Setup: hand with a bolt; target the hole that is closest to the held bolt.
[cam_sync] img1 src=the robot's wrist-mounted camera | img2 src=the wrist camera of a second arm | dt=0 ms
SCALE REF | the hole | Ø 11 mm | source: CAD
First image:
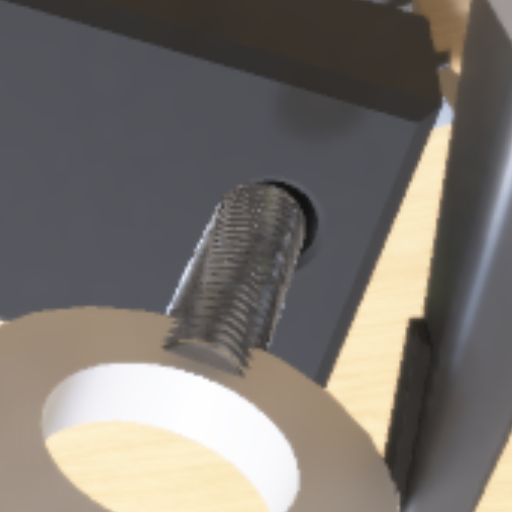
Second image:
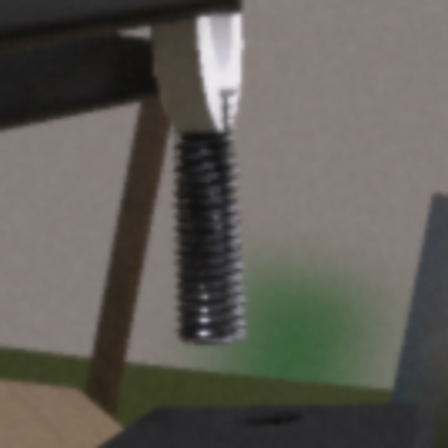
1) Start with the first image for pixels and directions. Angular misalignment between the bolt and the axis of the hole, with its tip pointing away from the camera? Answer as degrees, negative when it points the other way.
0

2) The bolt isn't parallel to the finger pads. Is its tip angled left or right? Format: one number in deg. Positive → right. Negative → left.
11

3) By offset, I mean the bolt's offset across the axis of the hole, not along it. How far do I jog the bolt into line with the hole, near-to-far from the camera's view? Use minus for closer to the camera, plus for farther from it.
+6.0 mm

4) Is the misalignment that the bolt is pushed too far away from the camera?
No

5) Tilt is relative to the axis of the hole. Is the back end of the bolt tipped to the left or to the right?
left

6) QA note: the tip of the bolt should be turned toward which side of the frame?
Left
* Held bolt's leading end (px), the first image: (260, 223)
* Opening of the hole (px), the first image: (270, 227)
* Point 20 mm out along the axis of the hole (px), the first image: (260, 311)
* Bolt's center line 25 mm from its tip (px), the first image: (215, 336)
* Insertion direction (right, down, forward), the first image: [0.16, -0.50, 0.85]
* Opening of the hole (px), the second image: (257, 418)
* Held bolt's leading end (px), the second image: (211, 338)
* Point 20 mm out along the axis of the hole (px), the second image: (252, 278)
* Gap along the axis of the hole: 11.8 mm
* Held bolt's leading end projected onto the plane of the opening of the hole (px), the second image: (214, 421)
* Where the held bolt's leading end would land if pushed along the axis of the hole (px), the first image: (266, 178)

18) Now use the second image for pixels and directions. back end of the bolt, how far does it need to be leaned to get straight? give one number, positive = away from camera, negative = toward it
+6°

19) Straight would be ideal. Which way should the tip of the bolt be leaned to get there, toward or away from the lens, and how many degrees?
Toward the lens, 6°
